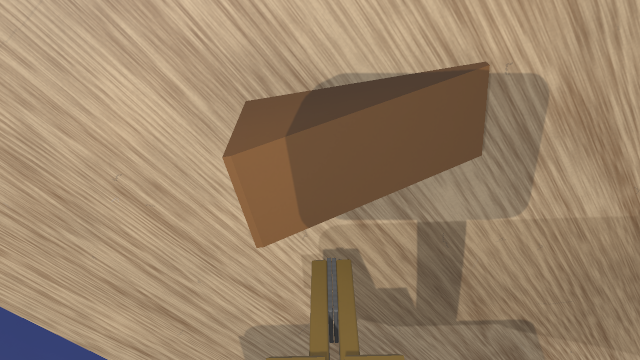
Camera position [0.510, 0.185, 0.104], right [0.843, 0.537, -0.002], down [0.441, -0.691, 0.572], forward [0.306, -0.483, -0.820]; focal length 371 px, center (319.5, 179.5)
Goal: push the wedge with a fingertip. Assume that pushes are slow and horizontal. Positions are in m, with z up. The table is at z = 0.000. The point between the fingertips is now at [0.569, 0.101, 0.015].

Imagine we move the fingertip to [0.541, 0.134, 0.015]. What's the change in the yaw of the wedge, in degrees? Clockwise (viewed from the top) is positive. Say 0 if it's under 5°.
14
